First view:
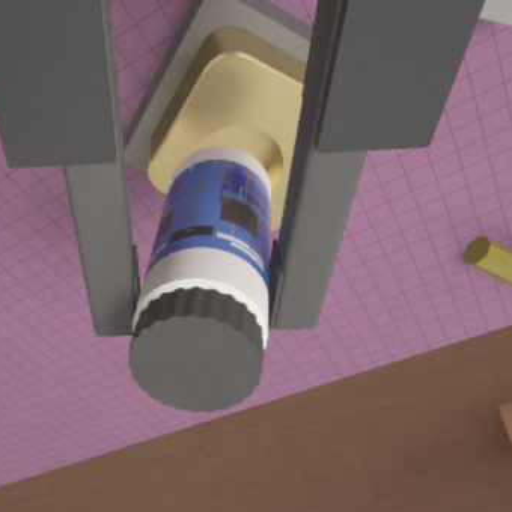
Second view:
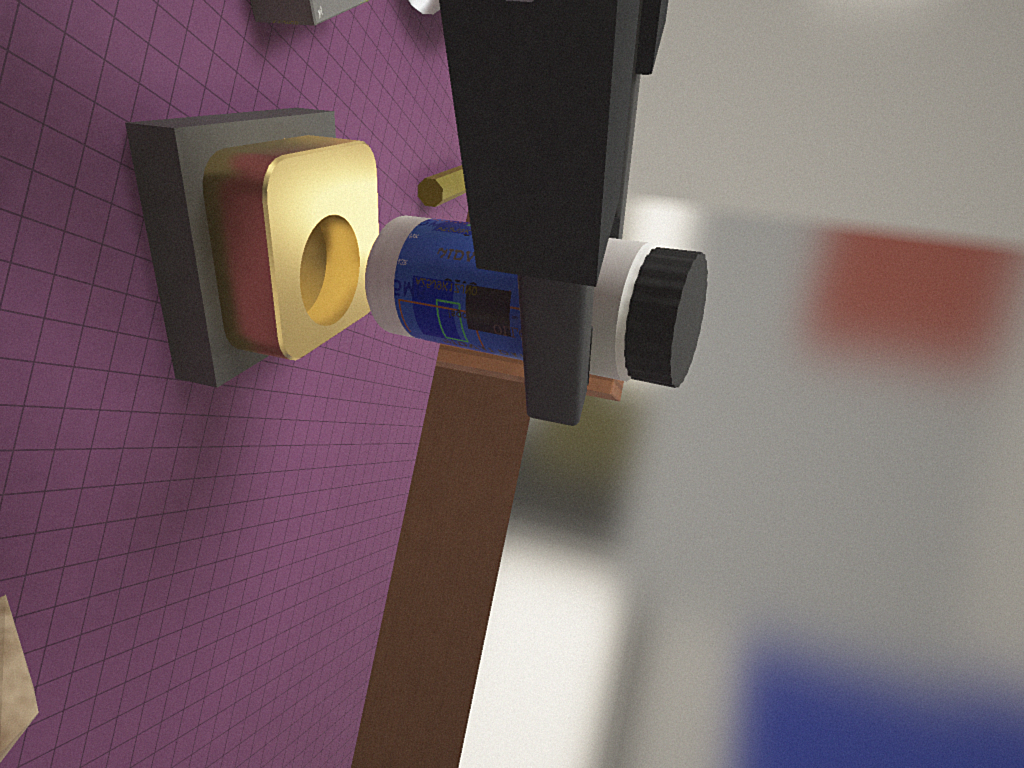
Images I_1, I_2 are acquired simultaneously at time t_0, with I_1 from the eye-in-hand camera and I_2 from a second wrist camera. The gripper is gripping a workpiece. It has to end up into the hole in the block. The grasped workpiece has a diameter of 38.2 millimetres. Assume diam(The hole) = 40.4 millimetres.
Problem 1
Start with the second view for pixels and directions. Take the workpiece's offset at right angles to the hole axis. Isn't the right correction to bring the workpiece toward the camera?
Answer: No
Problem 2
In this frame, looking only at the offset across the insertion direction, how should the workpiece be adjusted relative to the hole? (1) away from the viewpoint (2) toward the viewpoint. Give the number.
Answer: 1
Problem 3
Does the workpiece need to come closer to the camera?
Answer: No.
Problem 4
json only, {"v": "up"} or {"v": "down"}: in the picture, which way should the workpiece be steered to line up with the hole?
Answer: {"v": "down"}
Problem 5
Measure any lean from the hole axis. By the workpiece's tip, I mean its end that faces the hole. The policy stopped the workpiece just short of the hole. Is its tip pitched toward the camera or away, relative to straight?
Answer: Its tip is pitched away from the camera.
